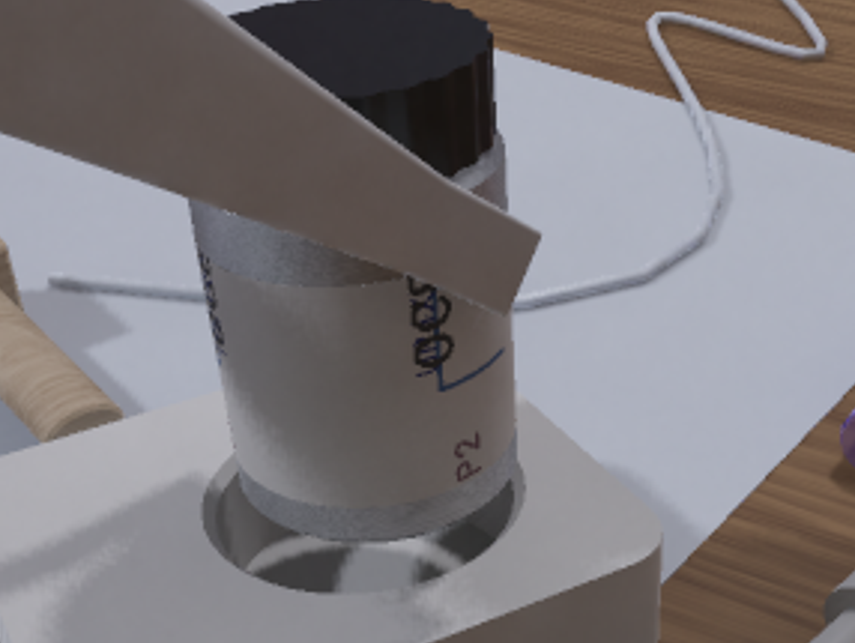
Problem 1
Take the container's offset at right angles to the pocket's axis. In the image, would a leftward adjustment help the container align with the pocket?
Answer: Yes
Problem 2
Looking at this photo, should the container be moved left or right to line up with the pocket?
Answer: It should be moved left.
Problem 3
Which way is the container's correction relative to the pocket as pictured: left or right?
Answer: Left
